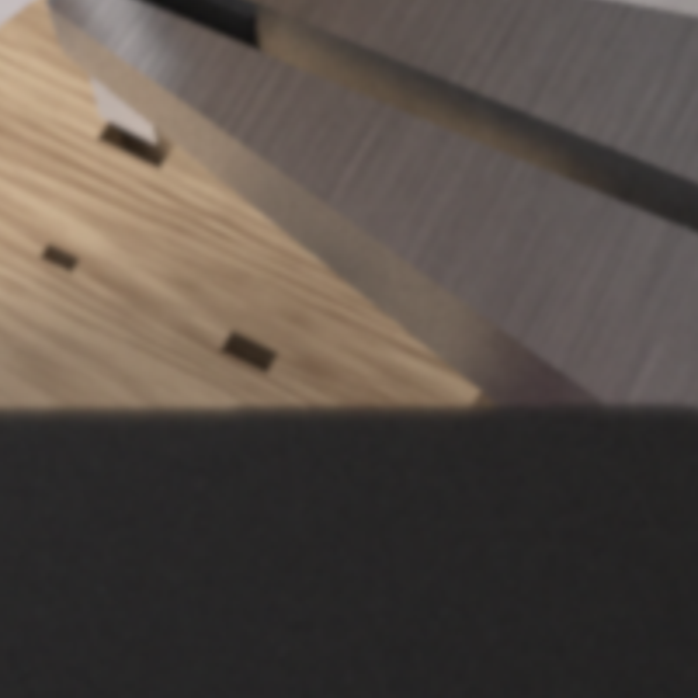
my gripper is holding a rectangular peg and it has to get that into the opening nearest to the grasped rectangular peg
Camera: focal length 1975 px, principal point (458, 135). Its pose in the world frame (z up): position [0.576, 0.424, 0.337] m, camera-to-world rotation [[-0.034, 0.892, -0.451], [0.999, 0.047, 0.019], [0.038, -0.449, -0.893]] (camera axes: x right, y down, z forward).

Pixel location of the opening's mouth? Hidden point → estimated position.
(136, 140)
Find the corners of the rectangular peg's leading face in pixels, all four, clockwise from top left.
(113, 96), (169, 123), (156, 143), (100, 116)
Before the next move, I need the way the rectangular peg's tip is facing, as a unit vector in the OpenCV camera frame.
[-0.04, 0.45, 0.89]
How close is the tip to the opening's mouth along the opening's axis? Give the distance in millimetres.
6.3 mm
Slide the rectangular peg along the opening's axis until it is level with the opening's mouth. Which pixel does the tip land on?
(138, 137)
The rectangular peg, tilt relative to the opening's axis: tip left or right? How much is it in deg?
Hard to tell from this view: probably between 11 degrees left and 17 degrees right. A closer look or another angle would help.
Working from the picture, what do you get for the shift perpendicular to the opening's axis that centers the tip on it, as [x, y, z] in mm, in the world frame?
[0.7, -0.3, 0.0]
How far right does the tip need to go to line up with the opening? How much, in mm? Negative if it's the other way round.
-0.5
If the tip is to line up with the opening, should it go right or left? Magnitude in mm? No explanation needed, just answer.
left, 0.5 mm
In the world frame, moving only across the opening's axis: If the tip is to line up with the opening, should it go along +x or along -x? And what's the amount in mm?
+x, 0.7 mm
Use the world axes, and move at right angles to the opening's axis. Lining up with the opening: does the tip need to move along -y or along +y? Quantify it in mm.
-y, 0.3 mm
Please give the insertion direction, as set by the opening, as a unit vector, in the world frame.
[0.00, 0.00, -1.00]
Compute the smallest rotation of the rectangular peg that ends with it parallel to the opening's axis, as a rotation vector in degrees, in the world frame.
[0, 0, 0]
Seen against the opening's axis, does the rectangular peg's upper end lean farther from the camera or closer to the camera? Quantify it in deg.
Unclear from this view: somewhere between 24 degrees closer and 4 degrees farther. A closer look or another angle would help.
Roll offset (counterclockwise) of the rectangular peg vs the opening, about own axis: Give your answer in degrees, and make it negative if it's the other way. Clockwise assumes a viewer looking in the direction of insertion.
0
